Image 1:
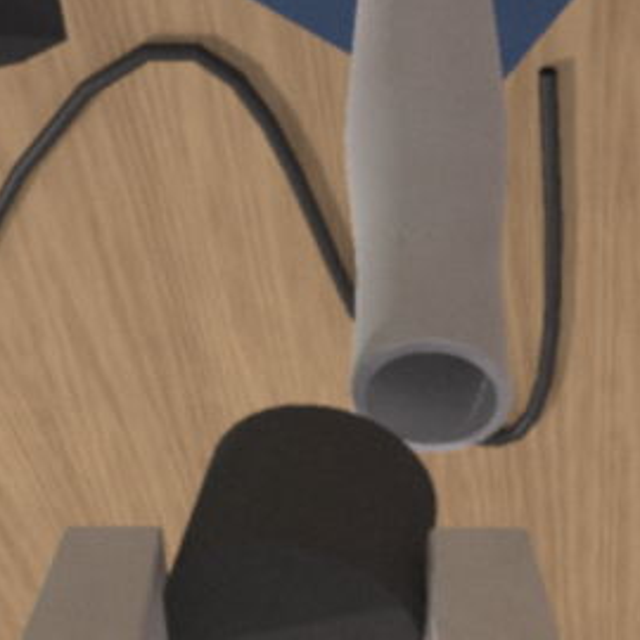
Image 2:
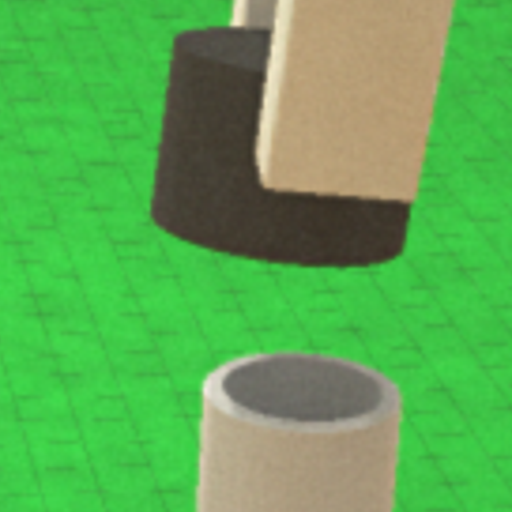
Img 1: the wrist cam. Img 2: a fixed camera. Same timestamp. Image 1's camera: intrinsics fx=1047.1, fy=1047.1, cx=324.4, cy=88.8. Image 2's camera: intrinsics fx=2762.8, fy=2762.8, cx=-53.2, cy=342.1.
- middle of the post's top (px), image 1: (430, 399)
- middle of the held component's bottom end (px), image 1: (321, 490)
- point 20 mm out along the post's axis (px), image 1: (434, 617)
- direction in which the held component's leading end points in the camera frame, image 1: [0.17, -0.43, 0.89]
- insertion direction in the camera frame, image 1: [0.07, -0.52, 0.85]
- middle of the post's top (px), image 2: (302, 388)
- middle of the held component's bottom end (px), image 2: (276, 232)
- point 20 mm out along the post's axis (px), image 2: (322, 122)
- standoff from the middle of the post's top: 8.6 mm
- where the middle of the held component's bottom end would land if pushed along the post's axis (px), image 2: (268, 341)
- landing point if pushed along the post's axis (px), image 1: (329, 408)
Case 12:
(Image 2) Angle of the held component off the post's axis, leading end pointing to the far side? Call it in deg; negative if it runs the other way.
-6.2
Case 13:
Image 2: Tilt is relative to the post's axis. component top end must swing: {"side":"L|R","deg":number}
{"side":"L","deg":4.6}
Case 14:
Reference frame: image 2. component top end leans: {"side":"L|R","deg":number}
{"side":"R","deg":4.6}
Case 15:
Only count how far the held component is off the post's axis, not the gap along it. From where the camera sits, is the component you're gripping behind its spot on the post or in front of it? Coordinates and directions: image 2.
Behind
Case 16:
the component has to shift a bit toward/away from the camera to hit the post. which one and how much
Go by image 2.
toward, 8.6 mm
